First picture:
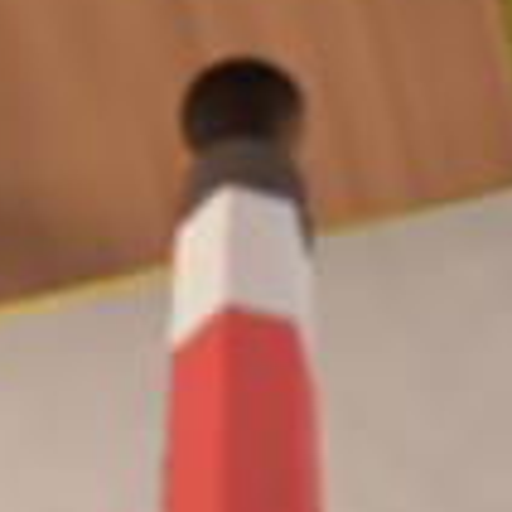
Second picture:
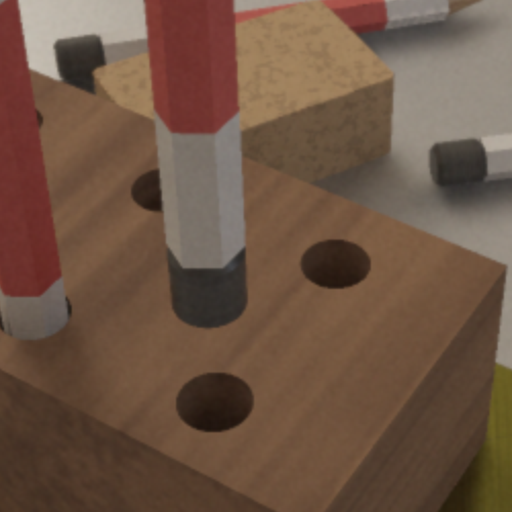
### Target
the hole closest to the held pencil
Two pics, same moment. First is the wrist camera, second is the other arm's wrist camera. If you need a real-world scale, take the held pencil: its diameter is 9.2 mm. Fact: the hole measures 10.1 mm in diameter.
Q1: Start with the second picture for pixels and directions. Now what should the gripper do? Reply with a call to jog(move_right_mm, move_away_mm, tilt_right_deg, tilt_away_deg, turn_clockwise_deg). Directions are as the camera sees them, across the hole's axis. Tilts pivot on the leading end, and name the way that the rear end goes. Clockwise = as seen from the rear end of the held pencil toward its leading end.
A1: jog(-0.2, -0.1, 0, 0, 0)

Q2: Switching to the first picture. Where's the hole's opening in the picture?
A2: [243, 117]

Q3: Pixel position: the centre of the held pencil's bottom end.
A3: [244, 195]

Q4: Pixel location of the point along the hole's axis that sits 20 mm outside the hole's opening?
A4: [244, 210]

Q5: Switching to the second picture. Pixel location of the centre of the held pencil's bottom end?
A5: [210, 306]

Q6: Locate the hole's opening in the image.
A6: [215, 401]

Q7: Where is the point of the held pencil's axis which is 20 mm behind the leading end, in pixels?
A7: [201, 181]

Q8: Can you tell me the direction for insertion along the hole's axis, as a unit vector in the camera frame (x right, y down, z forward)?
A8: [-0.02, 0.75, 0.66]

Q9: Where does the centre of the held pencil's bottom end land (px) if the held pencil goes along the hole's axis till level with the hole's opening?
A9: [216, 400]

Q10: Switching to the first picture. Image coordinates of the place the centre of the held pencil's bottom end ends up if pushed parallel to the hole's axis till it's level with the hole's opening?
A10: [243, 115]

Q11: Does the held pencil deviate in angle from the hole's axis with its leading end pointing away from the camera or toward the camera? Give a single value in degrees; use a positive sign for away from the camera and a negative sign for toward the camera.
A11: 0
